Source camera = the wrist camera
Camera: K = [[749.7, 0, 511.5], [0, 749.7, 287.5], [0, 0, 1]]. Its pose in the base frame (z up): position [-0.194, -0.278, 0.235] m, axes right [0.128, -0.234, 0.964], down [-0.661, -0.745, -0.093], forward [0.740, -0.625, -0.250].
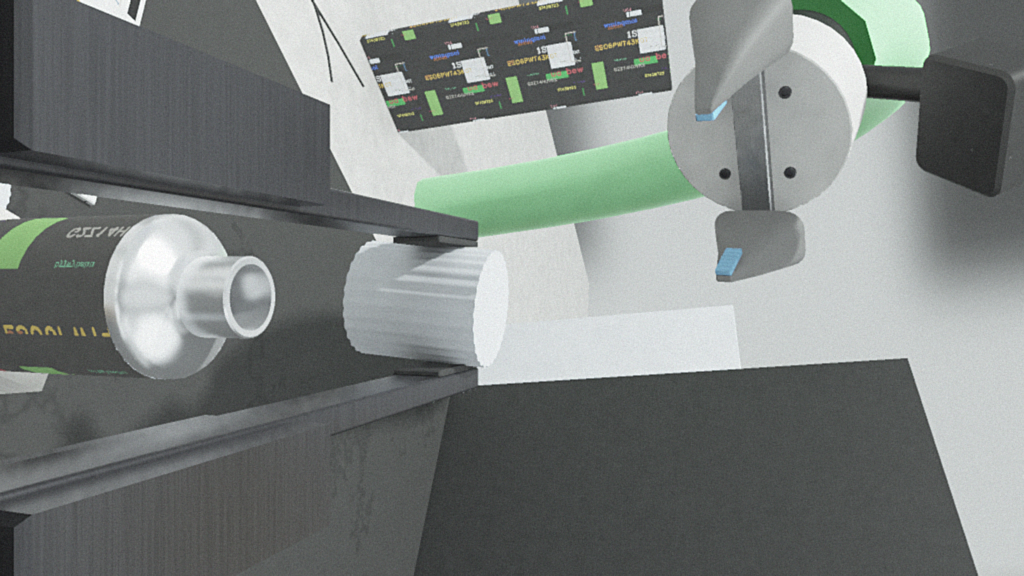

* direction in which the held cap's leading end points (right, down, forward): [-0.96, -0.09, 0.26]
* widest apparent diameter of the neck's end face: 79 px
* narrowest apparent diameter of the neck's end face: 49 px
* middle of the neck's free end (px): [251, 297]
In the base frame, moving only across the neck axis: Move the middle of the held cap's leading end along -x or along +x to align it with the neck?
+x
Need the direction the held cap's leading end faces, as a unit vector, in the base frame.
[0.13, 0.13, -0.98]
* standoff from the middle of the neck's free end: 38 mm
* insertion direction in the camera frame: [-0.96, 0.00, 0.29]
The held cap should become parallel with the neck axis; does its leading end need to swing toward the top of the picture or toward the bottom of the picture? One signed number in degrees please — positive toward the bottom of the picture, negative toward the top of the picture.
5
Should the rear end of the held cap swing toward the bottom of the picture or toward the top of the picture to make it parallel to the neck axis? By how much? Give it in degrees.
5° up
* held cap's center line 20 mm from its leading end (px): [445, 304]
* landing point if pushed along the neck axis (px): [241, 295]
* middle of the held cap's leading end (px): [370, 296]
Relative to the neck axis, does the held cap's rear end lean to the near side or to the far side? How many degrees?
2° to the far side
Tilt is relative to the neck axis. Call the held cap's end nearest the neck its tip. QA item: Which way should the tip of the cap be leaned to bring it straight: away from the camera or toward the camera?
The tip should be leaned 2° away from the camera.
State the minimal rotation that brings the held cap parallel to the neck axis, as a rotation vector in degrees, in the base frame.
[-5, 2, 0]
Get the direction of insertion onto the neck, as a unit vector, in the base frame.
[0.10, 0.04, -0.99]
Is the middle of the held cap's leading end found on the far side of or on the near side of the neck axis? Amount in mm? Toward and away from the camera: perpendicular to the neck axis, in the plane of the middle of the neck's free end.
4 mm to the near side
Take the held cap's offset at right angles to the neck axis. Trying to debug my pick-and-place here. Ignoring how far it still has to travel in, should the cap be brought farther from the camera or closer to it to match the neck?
Farther
